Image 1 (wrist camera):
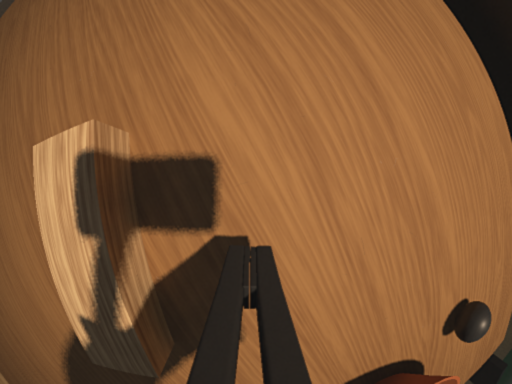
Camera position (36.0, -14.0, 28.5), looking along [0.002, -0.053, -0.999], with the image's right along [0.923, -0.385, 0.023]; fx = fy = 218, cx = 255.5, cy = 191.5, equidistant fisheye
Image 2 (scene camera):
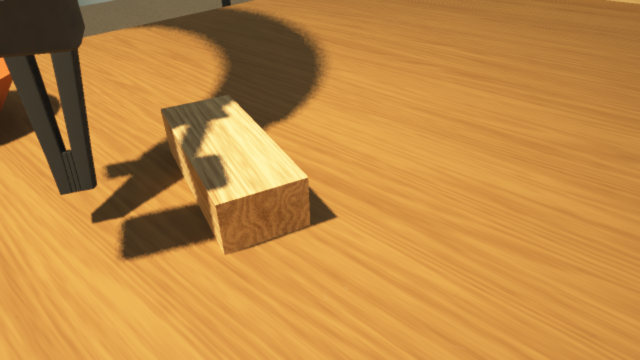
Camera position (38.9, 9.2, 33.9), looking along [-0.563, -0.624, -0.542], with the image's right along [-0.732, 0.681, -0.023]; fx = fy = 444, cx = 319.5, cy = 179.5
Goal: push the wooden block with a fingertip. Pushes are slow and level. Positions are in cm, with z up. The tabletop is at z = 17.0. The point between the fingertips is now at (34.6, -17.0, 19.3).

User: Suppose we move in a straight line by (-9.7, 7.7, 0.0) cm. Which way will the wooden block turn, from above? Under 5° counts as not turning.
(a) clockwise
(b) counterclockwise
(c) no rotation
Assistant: b

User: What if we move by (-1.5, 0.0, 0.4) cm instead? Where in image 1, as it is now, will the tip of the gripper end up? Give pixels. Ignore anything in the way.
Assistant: (217, 272)

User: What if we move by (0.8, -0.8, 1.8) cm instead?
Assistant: (278, 282)

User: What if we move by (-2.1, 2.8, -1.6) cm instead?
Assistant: (191, 211)
